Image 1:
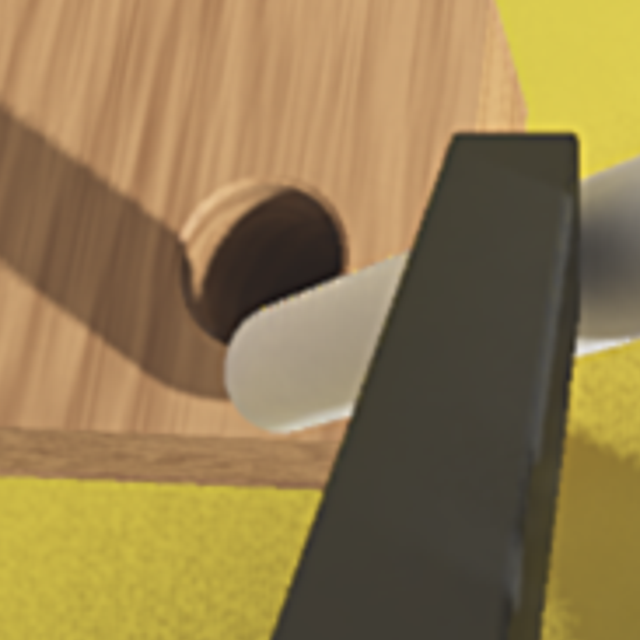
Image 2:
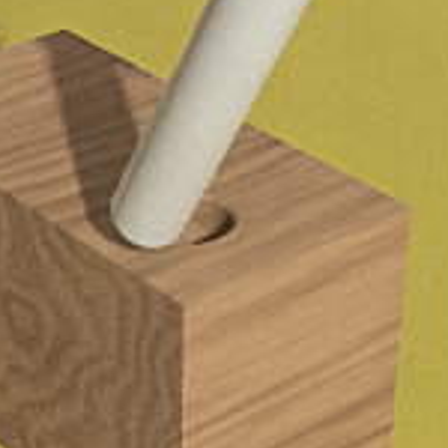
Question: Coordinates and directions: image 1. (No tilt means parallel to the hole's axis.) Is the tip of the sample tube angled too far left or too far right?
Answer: Too far left
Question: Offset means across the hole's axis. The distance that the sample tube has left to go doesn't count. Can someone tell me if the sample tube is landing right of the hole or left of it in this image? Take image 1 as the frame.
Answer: It's landing right of it.
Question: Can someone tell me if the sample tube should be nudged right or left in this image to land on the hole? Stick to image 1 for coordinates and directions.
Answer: It should be nudged left.
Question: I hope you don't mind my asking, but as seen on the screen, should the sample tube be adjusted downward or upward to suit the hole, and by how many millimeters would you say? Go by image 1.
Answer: Upward, 8.1 mm
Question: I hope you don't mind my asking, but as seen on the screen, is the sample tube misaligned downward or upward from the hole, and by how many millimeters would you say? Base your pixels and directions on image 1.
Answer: Downward, 8.1 mm
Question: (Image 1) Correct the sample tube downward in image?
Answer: No
